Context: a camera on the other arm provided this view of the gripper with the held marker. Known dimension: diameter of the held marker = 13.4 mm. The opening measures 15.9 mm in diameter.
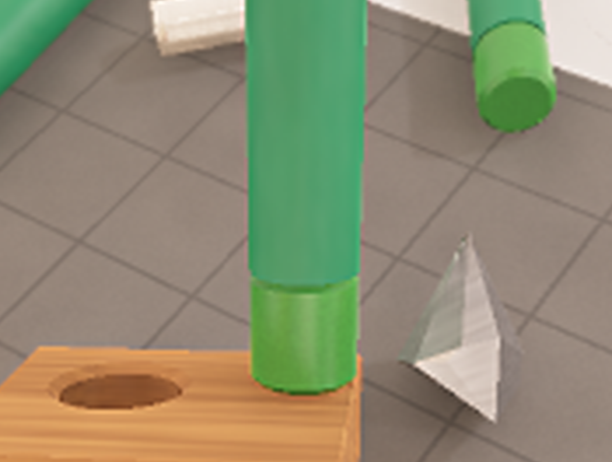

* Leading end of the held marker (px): (303, 379)
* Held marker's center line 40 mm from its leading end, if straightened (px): (304, 34)
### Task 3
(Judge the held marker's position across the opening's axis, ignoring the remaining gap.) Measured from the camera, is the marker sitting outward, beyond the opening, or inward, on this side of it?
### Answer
Inward
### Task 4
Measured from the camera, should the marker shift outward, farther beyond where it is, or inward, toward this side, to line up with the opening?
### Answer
Outward
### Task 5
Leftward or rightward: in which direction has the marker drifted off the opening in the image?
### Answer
Rightward
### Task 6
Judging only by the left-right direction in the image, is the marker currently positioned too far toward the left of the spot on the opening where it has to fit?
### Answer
No
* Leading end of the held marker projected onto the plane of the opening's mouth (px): (303, 387)
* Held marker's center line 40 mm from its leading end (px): (306, 34)
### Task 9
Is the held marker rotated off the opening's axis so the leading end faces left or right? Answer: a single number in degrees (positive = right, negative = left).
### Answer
0
